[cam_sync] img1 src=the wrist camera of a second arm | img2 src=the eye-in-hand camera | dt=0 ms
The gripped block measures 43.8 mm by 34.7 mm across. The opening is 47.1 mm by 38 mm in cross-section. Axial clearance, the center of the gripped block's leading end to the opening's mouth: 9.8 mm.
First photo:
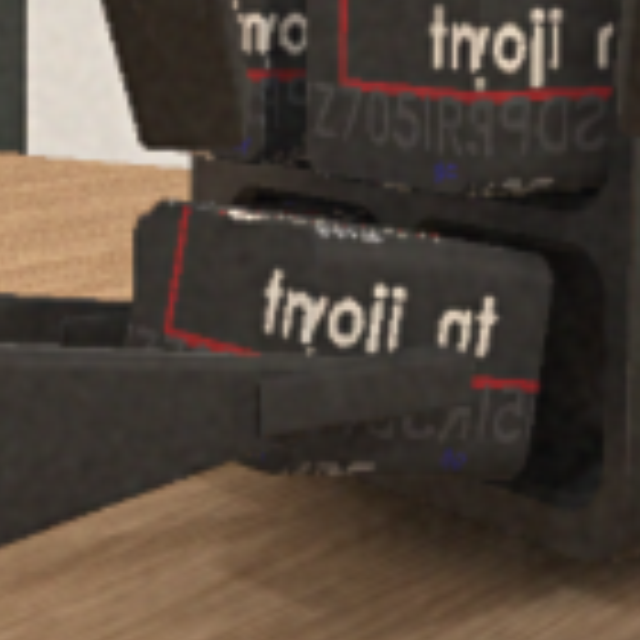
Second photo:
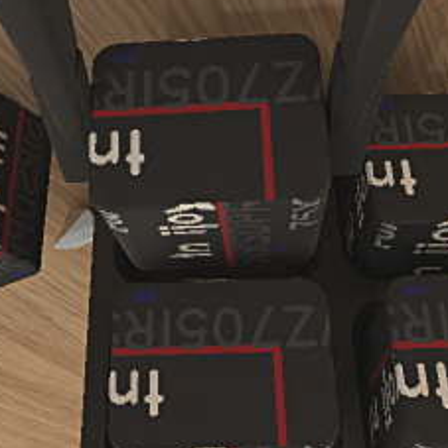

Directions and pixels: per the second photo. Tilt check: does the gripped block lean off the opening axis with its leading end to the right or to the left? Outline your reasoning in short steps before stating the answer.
Leading end at (220, 197)
30 mm back along its center line: (212, 150)
If it were straight, that would be at (219, 127)
The difference has a component of 7.8 px to the left
At about 4.87 px/mm, that's 7.8 / 4.87 = 1.6 mm
Its tail end leans asin(1.6 / 30) = 3° that way, so its leading end points to the right
Answer: right

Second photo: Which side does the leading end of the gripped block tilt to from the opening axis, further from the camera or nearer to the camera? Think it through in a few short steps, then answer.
If it were straight, the gripped block would be seen about 29° from end-on
It's seen about 19° from end-on
Its tail end leans 29 - 19 = 10° nearer to the camera, so its leading end points further from the camera
Answer: further

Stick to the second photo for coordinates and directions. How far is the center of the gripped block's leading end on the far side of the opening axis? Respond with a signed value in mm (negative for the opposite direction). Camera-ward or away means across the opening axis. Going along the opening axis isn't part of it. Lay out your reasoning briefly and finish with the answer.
The second photo: leading end at (220, 197), opening at (216, 208)
The first photo: leading end at (446, 349), opening at (496, 358)
Let g be the gap along the axis, d the offset away from the second photo's camera, and s the offset to the right in the second photo
s ≈ 0.9 mm
In the second photo it looks 2.5 mm out along the axis: 0.47 g + 0.88 d = 2.5
In the first photo it looks 7.7 mm out along the axis: 0.78 g + 0.17 d + 0.61 s = 7.7
Solving: g = 9.7 mm, d = -2.3 mm
Answer: -2.3

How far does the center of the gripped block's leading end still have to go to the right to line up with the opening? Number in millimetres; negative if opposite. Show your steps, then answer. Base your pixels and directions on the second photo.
Leading end at (220, 197), opening at (216, 208)
Gap along the axis ≈ 9.8 mm
Pushed straight in, it lands at (220, 216)
Its miss has a component of 3.6 px to the right
Scale that way ≈ 3.99 px/mm
Offset = 3.6 / 3.99 = 0.9 mm
Answer: -0.9
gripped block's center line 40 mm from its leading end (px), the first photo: (244, 332)
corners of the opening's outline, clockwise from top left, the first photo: (410, 225), (598, 260), (593, 506), (407, 445)
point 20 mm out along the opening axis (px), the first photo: (397, 372)
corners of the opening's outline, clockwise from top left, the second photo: (125, 147), (303, 142), (317, 275), (120, 280)
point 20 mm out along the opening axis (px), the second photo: (215, 166)
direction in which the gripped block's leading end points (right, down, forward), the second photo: [0.07, 0.35, 0.93]
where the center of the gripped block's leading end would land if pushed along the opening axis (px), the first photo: (493, 342)

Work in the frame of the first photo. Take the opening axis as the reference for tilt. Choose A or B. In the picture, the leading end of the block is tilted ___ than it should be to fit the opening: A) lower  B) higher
A

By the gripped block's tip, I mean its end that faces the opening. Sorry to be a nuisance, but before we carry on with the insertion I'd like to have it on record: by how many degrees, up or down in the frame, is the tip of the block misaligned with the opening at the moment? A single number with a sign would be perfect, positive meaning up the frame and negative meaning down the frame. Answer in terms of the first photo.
-9°
